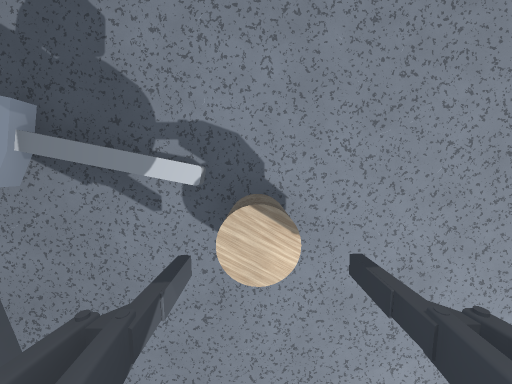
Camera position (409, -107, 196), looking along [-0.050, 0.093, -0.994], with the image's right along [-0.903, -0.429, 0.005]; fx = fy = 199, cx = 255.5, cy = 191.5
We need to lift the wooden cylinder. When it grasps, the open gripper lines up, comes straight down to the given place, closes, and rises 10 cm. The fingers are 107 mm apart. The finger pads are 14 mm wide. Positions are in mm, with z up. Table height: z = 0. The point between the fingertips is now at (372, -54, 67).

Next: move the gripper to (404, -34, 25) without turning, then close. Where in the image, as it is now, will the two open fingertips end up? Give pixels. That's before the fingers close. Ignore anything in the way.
(164, 247) and (284, 246)

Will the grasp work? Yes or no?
No

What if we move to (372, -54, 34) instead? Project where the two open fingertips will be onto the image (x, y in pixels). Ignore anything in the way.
(203, 247) and (330, 246)

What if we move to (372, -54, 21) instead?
(207, 241) and (325, 240)
